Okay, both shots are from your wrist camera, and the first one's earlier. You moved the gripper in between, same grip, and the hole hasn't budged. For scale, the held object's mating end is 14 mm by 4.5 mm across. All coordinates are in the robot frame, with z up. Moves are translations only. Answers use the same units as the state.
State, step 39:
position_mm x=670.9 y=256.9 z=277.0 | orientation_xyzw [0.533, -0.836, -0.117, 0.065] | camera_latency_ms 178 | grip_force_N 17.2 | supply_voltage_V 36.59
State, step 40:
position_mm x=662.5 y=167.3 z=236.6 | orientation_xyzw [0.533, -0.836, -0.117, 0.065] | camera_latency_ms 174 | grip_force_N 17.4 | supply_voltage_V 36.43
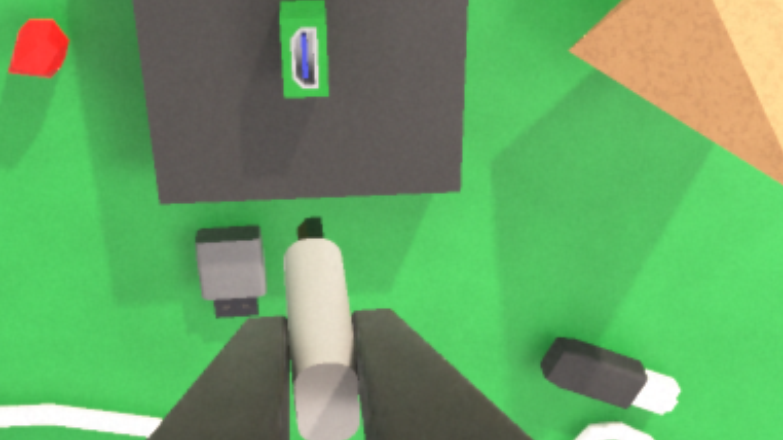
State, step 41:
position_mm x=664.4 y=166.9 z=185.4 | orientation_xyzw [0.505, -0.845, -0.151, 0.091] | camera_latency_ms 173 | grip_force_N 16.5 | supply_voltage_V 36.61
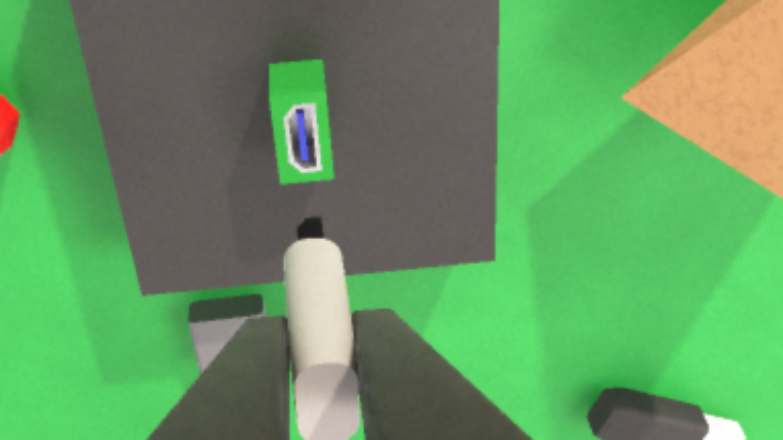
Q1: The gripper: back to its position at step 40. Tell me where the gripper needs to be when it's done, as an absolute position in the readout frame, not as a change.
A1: x=662.5 y=167.3 z=236.6
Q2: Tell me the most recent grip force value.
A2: 16.5 N
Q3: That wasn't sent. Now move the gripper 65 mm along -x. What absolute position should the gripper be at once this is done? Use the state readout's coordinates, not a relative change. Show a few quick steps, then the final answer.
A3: Now at x=664.4 y=166.9 z=185.4
Move by x=-65.0 y=0.0 z=0.0
x: 664.4 - 65.0 = 599.4
y: 166.9 + 0.0 = 166.9
z: 185.4 + 0.0 = 185.4
Final answer: x=599.4 y=166.9 z=185.4
